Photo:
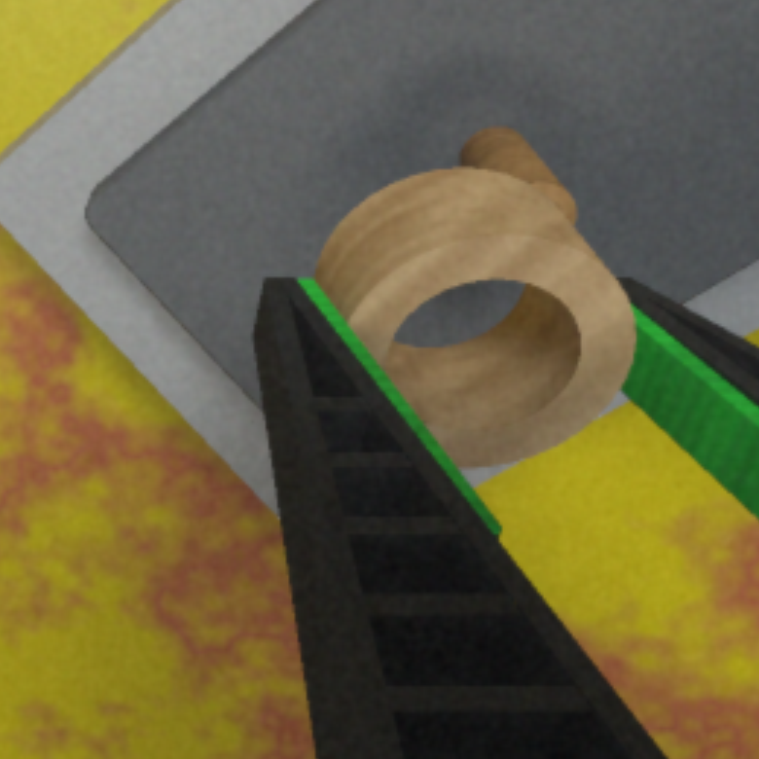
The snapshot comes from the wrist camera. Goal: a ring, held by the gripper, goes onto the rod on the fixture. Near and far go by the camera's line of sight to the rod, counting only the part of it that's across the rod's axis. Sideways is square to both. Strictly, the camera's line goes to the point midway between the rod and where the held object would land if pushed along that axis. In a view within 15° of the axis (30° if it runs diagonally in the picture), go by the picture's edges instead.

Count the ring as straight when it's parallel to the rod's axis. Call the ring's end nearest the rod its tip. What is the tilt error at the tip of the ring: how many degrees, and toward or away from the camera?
8° toward the camera

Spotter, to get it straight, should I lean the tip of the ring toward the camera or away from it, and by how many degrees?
Away from the camera, 8°

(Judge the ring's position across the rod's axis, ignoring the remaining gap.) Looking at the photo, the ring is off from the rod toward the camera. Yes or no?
Yes

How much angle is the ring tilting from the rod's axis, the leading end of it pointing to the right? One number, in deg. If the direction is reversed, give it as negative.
-2

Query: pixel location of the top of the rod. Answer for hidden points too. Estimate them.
[537, 220]

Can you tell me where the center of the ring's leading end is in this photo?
[440, 279]

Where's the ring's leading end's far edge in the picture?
[490, 368]

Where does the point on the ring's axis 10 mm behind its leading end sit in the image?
[465, 327]

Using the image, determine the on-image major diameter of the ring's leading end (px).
267

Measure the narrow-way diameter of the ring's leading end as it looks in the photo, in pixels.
208

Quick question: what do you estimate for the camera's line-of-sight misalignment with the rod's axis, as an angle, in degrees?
21

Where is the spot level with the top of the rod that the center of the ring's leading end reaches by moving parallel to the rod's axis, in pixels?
[407, 199]

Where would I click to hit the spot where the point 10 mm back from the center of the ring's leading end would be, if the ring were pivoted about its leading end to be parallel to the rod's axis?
[455, 317]

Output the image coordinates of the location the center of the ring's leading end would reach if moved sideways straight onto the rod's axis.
[598, 308]
